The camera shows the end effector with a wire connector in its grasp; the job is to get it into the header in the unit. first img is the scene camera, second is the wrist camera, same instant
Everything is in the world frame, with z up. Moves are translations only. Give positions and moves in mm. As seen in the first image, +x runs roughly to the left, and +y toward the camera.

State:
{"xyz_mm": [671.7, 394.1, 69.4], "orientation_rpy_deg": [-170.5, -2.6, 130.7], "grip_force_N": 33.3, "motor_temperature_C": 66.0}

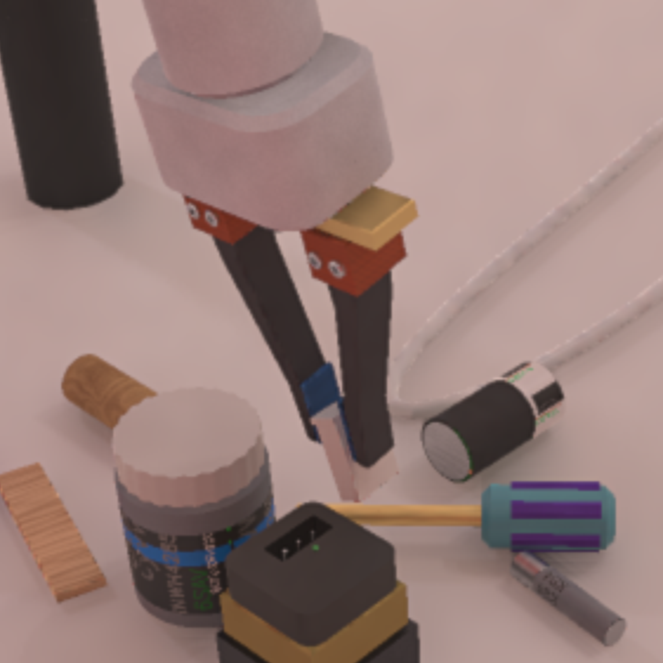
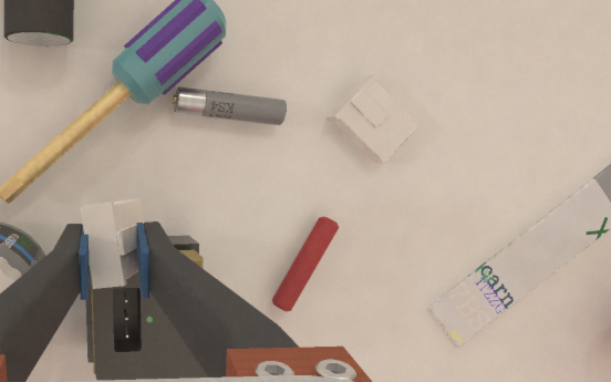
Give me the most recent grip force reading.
33.3 N
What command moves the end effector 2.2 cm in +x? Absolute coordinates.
[693.7, 394.1, 69.4]
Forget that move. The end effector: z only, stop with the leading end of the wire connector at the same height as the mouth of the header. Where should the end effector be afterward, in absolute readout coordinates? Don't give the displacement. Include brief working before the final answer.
Now at [671.7, 394.1, 69.4]
Move by [0.0, 0.0, -3.3]
x: 671.7 + 0.0 = 671.7
y: 394.1 + 0.0 = 394.1
z: 69.4 - 3.3 = 66.1
=> [671.7, 394.1, 66.1]
